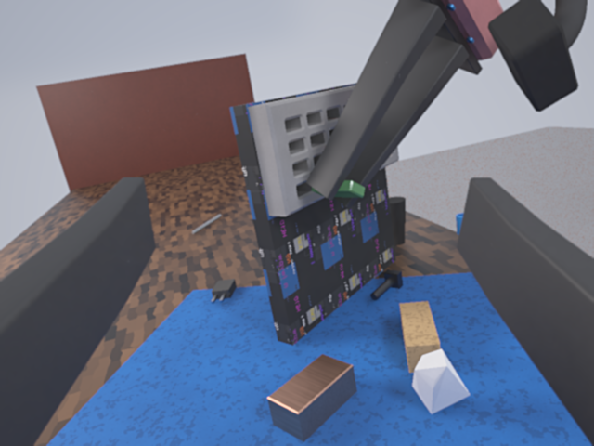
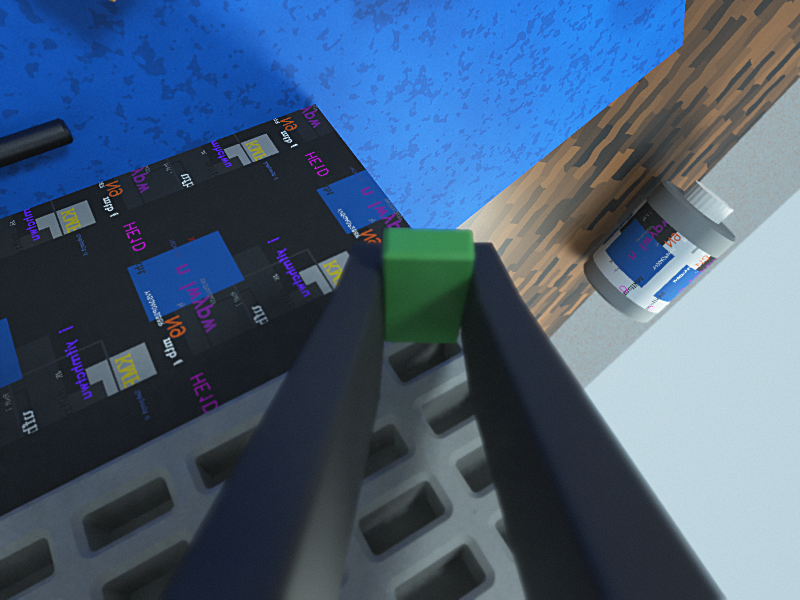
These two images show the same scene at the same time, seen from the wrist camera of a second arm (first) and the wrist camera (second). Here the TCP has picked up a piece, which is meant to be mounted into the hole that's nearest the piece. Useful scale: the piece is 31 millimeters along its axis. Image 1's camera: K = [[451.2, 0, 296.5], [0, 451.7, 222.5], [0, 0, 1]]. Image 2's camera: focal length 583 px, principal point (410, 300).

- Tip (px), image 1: (318, 189)
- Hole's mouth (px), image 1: (305, 188)
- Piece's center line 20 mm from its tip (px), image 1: (343, 189)
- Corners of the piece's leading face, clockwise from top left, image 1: (312, 182), (325, 188), (324, 195), (311, 190)
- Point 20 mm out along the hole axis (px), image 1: (330, 188)
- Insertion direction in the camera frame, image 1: [-0.77, -0.05, 0.63]
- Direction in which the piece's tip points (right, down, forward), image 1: [-0.76, -0.05, 0.65]
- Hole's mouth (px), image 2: (425, 351)
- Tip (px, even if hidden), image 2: (420, 330)
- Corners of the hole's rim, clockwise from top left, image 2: (385, 354), (446, 323), (464, 348), (402, 381)
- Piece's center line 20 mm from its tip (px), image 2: (425, 276)
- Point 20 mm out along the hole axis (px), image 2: (428, 304)
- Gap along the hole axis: 9.6 mm
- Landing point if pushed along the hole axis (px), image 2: (419, 352)
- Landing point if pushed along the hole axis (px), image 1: (306, 189)
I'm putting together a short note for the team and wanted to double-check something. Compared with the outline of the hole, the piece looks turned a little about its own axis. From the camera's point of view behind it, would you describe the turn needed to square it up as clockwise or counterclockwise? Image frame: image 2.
Counterclockwise
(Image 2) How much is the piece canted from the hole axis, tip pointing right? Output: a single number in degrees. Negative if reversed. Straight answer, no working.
-1
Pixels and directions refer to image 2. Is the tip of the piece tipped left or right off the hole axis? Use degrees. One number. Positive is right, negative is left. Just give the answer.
-1
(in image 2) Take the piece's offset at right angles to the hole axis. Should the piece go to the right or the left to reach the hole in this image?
The right
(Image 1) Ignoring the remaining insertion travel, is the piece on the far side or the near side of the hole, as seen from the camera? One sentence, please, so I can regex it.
It is on the far side.
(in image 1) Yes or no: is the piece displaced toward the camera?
No
